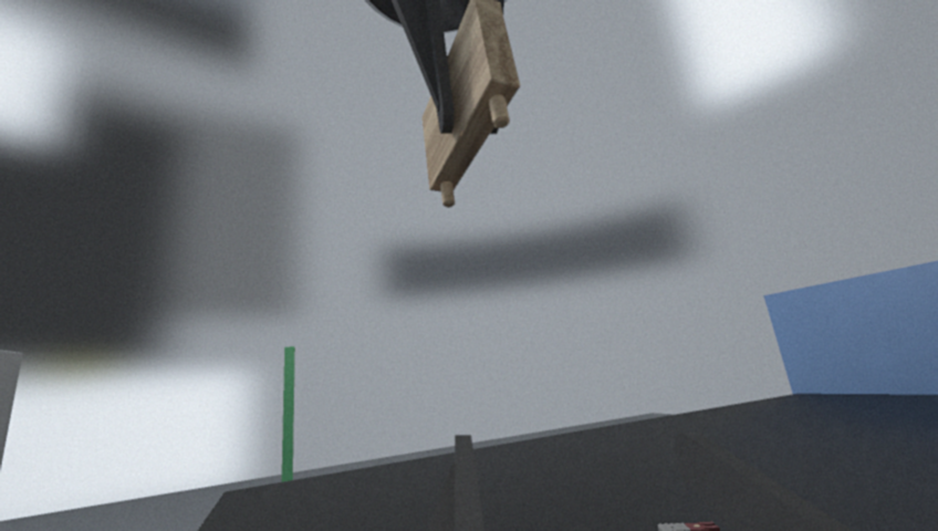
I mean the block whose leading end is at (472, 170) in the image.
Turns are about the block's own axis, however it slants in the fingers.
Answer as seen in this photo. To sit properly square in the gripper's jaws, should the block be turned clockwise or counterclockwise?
counterclockwise

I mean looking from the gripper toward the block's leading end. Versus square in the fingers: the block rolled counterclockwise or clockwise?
counterclockwise

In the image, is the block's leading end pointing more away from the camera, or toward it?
toward
